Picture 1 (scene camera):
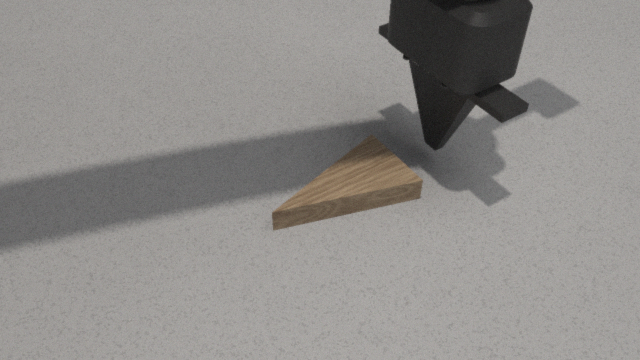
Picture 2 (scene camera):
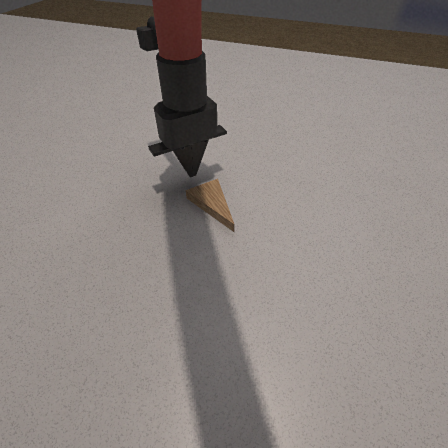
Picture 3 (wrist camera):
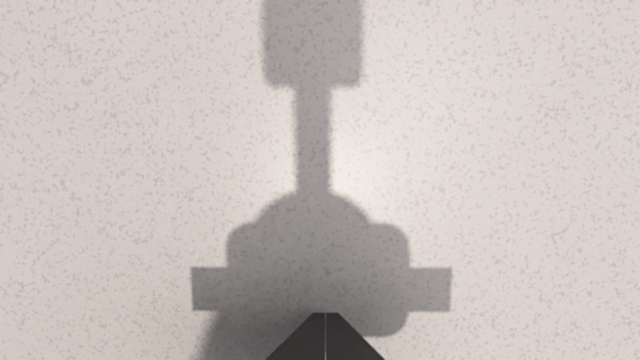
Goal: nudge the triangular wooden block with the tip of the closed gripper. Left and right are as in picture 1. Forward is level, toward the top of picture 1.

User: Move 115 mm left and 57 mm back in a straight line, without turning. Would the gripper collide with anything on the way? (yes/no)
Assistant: yes
